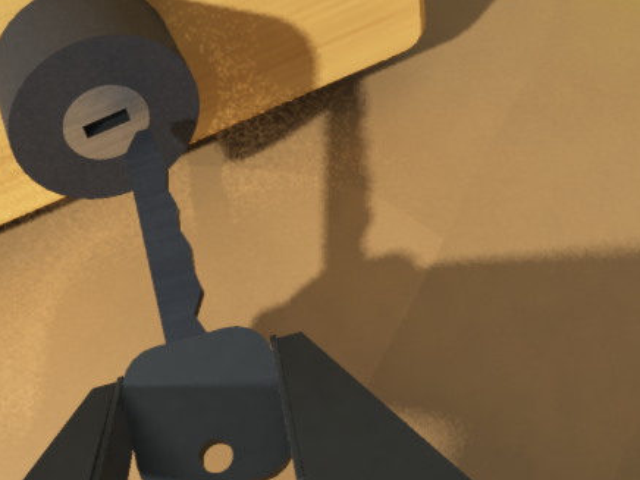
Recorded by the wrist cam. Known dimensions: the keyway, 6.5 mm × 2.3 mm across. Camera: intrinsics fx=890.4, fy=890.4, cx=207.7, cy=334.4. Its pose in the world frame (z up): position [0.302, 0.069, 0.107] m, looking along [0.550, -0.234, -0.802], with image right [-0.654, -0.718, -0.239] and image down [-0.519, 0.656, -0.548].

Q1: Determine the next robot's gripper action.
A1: Tilt the grasped key's back end 9 degrees to the right and 15 degrees nearer to the camera, pivoting on its tip. Move the grasped key 0.0042 m to the left and 0.0017 m nearer to the camera. Then slide it straight in.

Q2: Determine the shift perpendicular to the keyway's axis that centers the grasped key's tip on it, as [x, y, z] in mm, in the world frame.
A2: [1.7, 3.9, 1.7]

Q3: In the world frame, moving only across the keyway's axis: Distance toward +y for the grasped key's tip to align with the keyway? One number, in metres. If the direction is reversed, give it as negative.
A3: 0.0039

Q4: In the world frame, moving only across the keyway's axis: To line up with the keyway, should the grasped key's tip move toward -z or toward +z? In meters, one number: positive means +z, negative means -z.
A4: 0.0017

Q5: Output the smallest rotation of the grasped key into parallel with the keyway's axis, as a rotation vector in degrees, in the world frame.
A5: [6, 14, 9]

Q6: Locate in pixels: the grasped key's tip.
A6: [144, 133]

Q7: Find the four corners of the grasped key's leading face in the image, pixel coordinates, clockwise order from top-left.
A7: [136, 131], [149, 127], [152, 135], [139, 139]

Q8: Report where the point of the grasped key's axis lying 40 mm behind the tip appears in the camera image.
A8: [206, 409]

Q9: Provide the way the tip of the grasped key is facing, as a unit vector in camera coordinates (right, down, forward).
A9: [-0.21, -0.91, 0.36]

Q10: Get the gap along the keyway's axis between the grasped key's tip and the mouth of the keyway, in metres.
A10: 0.0031 m

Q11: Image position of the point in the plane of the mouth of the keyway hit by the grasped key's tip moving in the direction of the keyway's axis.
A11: [138, 120]

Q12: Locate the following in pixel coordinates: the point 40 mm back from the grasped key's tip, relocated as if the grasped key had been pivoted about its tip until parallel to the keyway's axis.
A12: [243, 353]
